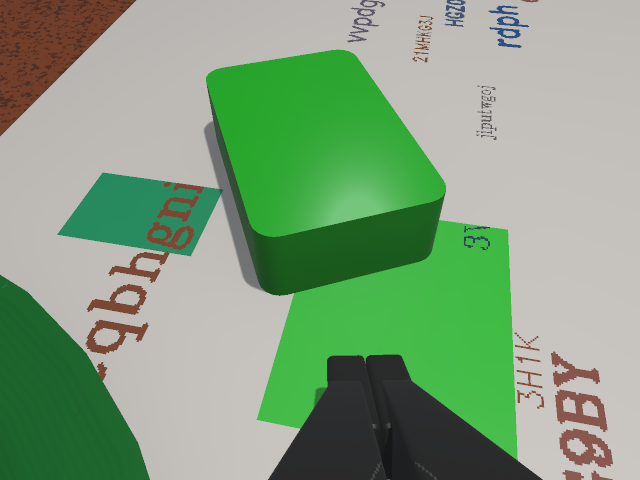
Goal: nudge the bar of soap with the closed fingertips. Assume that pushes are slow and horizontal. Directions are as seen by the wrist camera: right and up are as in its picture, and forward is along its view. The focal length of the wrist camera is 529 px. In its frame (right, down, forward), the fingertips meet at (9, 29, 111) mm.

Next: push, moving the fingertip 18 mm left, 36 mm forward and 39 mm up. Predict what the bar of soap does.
It slides, and turns clockwise by about 15° (seen from above).
